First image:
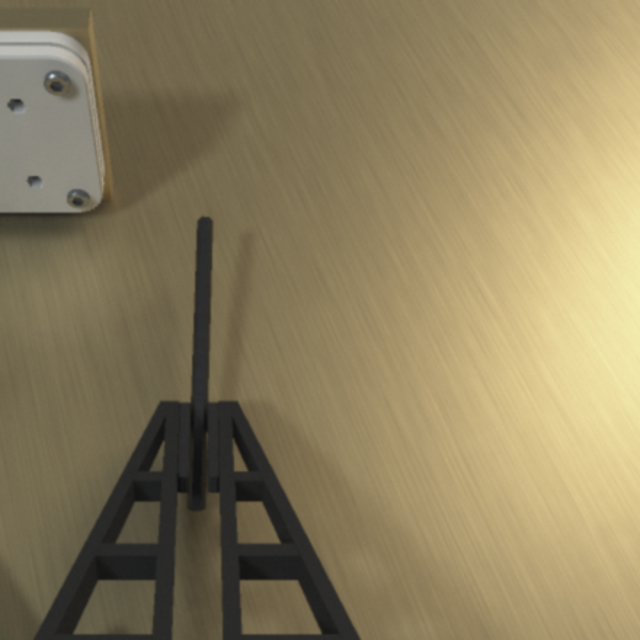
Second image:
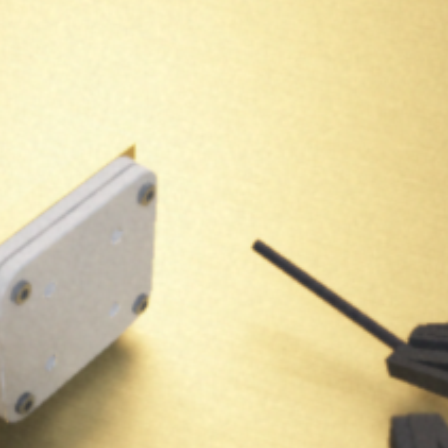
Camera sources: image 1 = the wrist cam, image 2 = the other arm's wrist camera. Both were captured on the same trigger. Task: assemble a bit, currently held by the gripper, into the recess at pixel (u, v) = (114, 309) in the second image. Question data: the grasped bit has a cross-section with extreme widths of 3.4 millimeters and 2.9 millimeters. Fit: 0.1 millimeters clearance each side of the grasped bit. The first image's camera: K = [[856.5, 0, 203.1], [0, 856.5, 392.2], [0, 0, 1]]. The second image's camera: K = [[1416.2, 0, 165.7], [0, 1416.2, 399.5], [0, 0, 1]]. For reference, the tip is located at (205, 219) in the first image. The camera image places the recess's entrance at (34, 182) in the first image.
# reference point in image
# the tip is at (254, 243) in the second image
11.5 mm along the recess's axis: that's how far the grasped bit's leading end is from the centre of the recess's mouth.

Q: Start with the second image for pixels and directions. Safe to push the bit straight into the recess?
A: Not yet. Tilt the bit's tail end 7 deg up in the image and 6 deg closer to the camera, pivoting on its tip. Move the bit 27.6 mm down in the image and 24.3 mm closer to the camera. Then guide it straight in.
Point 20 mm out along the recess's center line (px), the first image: (25, 254)
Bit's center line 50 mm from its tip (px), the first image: (198, 449)
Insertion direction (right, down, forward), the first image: [0.00, -0.87, 0.50]
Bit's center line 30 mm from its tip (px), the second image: (359, 318)
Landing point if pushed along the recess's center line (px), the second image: (213, 222)
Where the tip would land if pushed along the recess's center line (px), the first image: (205, 178)

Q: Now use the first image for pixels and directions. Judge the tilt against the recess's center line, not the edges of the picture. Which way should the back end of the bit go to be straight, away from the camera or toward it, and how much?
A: Toward the camera, 9 degrees.

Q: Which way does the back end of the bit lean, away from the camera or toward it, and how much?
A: Away from the camera, 9 degrees.
